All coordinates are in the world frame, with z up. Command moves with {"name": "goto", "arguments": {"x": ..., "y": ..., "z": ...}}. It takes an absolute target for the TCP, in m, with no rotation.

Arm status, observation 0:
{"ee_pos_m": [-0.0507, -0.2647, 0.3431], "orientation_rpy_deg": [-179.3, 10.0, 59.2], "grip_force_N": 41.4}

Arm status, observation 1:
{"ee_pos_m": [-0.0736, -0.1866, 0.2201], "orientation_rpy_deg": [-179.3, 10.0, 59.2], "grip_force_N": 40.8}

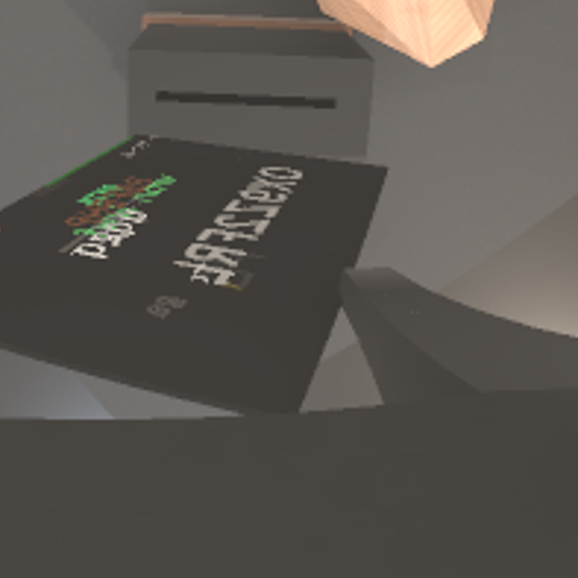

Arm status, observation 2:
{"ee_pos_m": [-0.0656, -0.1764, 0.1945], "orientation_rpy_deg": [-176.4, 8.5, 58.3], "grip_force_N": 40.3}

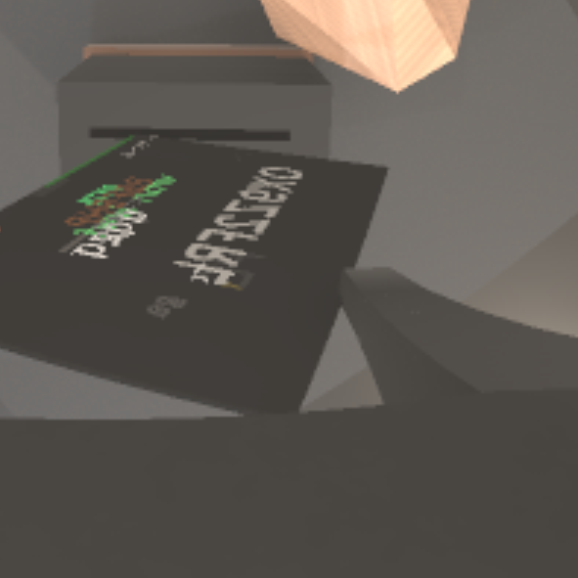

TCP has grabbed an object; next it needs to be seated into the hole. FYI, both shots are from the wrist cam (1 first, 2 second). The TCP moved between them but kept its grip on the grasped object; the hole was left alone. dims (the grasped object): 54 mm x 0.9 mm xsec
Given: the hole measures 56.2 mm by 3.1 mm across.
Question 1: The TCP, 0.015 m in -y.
{"name": "goto", "arguments": {"x": -0.0656, "y": -0.1914, "z": 0.1945}}
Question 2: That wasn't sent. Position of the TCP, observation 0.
[-0.0507, -0.2647, 0.3431]
